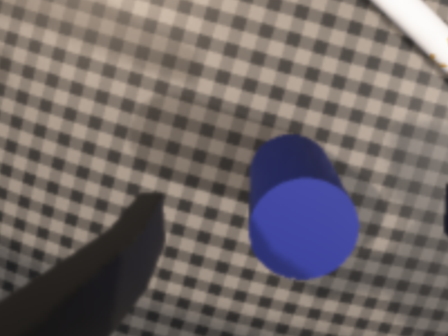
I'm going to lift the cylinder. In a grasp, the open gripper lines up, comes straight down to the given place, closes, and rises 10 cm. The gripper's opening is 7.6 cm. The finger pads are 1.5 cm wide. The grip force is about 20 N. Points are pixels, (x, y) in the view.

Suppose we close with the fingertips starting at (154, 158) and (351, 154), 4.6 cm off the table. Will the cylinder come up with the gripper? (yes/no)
no
